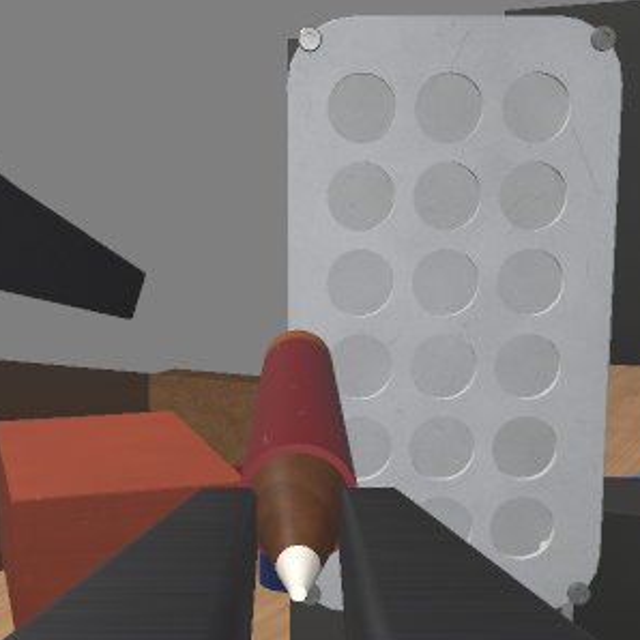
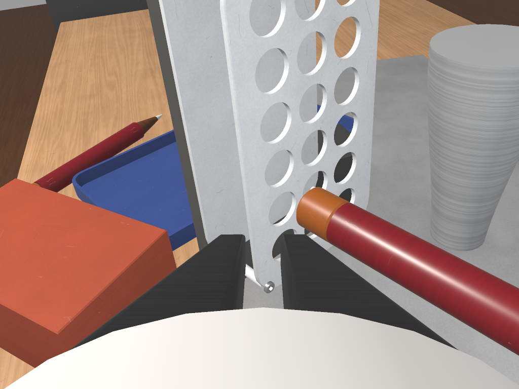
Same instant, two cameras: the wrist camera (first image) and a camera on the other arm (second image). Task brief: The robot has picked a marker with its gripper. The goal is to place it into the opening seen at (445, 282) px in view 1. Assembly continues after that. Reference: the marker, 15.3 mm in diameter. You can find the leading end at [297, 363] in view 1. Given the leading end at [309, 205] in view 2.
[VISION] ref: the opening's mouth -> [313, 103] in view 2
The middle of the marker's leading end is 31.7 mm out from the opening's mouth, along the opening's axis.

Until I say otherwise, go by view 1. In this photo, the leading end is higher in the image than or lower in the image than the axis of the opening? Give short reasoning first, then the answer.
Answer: Leading end at [297, 363], opening at [445, 282]
Gap along the axis ≈ 31.7 mm
Pushed straight in, it lands at [297, 344]
Its miss has a component of 61.3 px down in the image
Scale that way ≈ 3.95 px/mm
Offset = 61.3 / 3.95 = 15.5 mm
Final answer: lower
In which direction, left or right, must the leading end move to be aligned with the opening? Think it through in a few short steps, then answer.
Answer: Leading end at [297, 363], opening at [445, 282]
Gap along the axis ≈ 31.7 mm
Pushed straight in, it lands at [297, 344]
Its miss has a component of 146.8 px left
Scale that way ≈ 3.96 px/mm
Offset = 146.8 / 3.96 = 37.1 mm
Final answer: right
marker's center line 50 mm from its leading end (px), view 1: [298, 404]
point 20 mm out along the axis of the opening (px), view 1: [456, 289]
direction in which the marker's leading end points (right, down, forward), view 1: [0.00, -0.17, 0.98]
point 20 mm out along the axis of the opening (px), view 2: [351, 118]
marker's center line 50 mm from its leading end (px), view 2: [436, 276]
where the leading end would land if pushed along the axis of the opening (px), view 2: [249, 173]
